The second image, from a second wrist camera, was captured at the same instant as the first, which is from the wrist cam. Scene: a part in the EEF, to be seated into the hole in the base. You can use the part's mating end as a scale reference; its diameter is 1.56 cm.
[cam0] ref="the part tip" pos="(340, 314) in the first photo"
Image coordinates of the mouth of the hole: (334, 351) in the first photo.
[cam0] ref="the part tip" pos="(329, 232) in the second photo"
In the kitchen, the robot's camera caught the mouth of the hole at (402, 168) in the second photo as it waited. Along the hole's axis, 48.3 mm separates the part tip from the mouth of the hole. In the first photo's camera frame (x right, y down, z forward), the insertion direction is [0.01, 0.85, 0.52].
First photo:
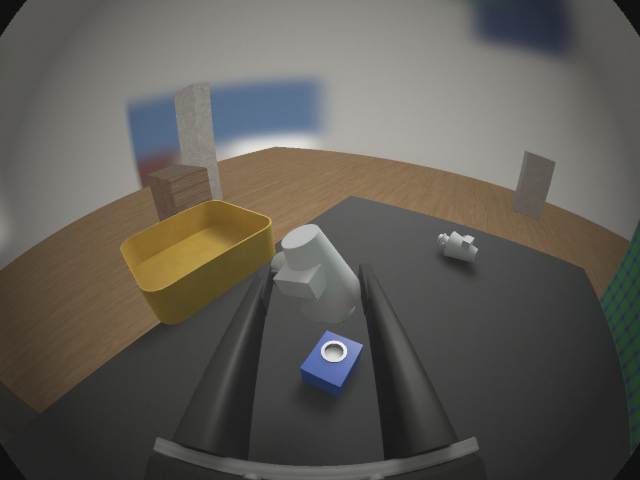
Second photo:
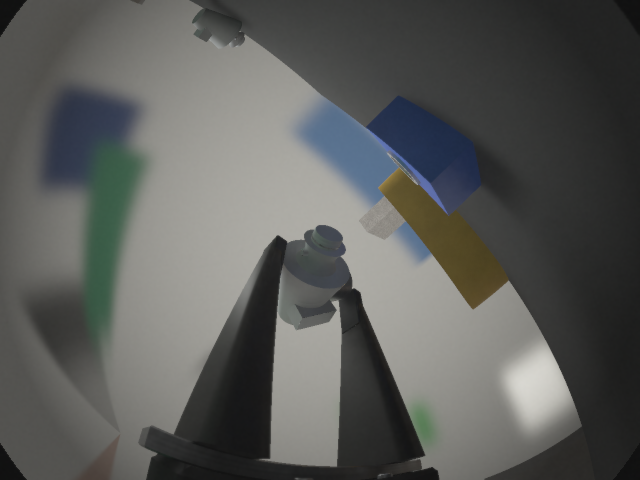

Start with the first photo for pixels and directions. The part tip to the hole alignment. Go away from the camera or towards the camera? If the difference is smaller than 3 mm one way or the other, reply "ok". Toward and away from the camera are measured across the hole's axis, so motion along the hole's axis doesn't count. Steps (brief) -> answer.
The first photo: tip at (340, 314), hole at (334, 351)
The second photo: tip at (329, 232), hole at (402, 168)
Let g be the gap along the axis, d the offset away from the first photo's camera, and s the offset to the right in the first photo
s ≈ 2.7 mm
In the first photo it looks 25.2 mm out along the axis: 0.53 g + 0.85 d - 0.01 s = 25.2
In the second photo it looks 48.0 mm out along the axis: 1.0 g + 0.06 d - 0.03 s = 48.0
Solving: g = 48.1 mm, d = -0.3 mm
Answer: ok

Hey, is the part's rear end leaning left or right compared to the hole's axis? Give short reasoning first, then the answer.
Tip at (340, 314)
50 mm back along its center line: (311, 258)
If it were straight, that would be at (344, 253)
The difference has a component of 33.1 px left
At about 1.84 px/mm, that's 33.1 / 1.84 = 18.0 mm
Its rear end leans asin(18.0 / 50) = 21° that way, so its tip points right
Answer: left
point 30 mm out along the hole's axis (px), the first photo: (335, 329)
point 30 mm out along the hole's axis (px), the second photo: (358, 211)
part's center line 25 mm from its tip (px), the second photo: (313, 269)
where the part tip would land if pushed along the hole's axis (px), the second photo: (399, 165)
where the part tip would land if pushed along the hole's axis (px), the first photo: (337, 351)
